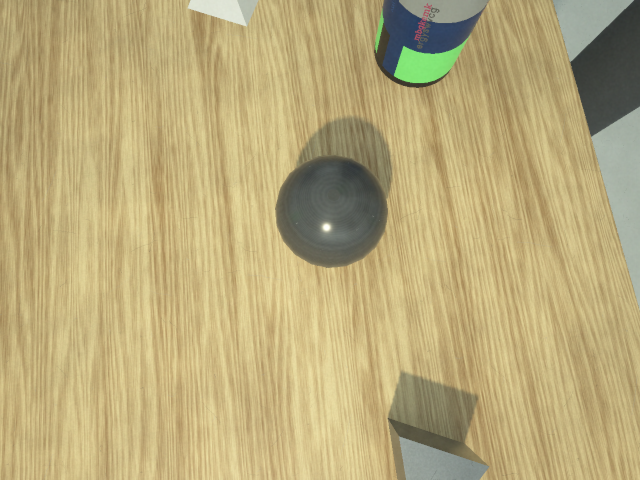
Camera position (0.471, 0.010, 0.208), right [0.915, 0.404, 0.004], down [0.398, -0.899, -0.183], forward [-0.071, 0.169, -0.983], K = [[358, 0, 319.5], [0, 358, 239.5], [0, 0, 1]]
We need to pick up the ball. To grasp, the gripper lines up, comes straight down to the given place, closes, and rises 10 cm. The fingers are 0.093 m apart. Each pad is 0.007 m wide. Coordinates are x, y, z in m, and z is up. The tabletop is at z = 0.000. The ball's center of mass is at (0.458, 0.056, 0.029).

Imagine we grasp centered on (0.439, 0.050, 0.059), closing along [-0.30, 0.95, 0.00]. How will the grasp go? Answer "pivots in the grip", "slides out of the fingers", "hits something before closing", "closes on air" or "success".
closes on air
